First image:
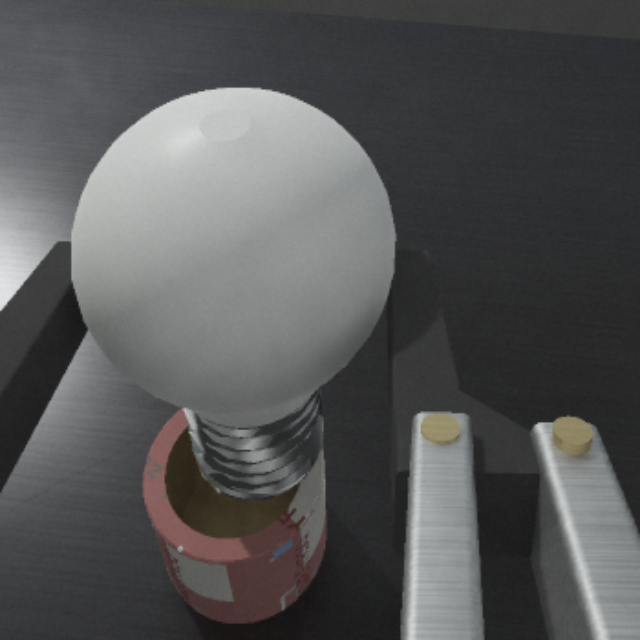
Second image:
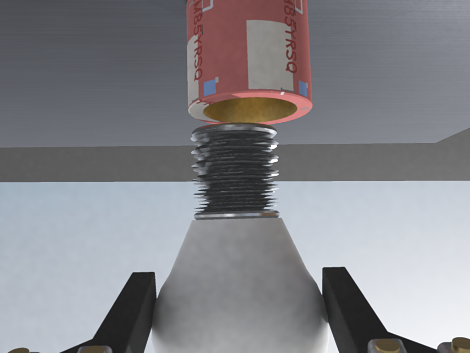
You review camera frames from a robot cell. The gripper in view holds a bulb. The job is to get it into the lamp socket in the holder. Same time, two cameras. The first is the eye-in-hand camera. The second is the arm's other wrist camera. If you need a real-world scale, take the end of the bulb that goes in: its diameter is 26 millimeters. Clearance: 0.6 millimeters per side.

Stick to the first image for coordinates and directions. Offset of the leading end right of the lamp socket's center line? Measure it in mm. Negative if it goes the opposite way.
5.4
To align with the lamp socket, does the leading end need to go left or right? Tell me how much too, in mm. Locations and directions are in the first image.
Left, 5.4 mm
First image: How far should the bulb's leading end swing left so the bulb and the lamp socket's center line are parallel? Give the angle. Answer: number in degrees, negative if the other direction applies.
-1
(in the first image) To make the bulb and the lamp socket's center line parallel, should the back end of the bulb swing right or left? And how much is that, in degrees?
Left, 1 degree
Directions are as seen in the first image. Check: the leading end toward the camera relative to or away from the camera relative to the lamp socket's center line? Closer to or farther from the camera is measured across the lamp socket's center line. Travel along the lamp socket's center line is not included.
Away
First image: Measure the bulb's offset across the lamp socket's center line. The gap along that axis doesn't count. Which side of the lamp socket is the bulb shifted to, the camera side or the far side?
The far side, 1.9 mm.
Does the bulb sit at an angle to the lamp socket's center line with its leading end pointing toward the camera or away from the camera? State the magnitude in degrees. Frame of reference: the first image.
Toward, 3 degrees
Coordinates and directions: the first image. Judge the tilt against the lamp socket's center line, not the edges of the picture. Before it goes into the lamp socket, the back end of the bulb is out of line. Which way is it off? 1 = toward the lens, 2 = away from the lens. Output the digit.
2
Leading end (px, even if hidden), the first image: (258, 440)
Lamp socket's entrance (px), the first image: (234, 467)
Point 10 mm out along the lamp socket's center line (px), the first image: (230, 442)
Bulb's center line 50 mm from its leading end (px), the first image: (240, 272)
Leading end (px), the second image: (234, 130)
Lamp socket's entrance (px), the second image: (250, 111)
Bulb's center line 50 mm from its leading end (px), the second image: (239, 303)
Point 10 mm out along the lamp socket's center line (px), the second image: (251, 145)
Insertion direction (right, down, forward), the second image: [-0.03, -0.99, 0.14]
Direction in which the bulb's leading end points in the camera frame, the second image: [-0.03, -1.00, 0.08]
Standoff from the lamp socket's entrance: 4.6 mm
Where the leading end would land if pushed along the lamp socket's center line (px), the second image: (233, 114)
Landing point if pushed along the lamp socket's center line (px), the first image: (260, 451)
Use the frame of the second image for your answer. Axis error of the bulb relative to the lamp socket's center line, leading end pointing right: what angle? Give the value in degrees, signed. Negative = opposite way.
0
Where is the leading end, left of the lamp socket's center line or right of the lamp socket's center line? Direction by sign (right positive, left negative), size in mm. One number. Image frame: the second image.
-4.8
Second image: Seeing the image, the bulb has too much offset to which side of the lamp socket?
The left
